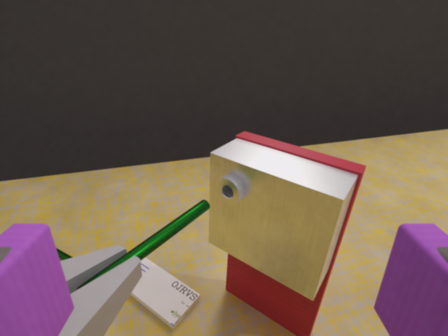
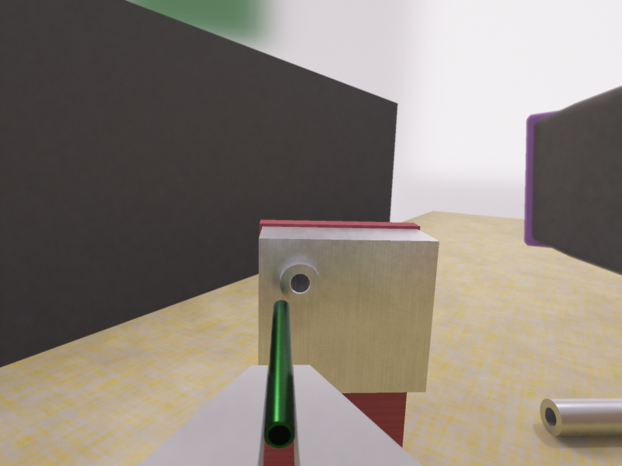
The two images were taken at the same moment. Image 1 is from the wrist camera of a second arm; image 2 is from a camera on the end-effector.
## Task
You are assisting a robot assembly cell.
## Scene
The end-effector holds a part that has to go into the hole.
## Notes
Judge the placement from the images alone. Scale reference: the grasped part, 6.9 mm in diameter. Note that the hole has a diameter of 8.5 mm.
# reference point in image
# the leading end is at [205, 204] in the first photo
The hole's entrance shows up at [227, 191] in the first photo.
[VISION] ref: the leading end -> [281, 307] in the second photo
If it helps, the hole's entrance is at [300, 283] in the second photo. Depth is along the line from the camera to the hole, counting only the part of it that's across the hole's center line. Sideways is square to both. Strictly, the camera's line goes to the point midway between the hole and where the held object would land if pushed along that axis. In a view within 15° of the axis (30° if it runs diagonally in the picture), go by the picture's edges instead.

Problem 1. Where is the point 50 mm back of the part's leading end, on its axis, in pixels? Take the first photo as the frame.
[139, 253]

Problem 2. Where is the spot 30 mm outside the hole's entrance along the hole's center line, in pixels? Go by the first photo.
[194, 216]

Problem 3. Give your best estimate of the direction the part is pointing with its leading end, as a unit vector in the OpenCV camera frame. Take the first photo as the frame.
[0.58, -0.36, 0.73]

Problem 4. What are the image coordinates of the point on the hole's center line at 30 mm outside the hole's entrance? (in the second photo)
[303, 309]

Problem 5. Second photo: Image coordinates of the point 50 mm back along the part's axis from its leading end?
[280, 370]

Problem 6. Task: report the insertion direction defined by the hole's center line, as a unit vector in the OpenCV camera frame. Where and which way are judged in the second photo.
[-0.07, -0.19, 0.98]

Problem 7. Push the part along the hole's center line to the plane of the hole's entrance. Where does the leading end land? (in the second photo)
[281, 298]

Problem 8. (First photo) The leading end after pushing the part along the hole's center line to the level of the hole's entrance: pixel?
[216, 196]

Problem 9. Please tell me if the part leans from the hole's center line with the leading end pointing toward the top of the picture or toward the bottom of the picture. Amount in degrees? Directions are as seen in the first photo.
0 degrees

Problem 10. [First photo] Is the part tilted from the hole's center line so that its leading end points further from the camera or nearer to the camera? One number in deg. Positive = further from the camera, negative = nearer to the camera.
0

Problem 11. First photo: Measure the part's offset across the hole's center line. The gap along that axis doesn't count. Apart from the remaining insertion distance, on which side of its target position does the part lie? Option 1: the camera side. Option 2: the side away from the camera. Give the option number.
2
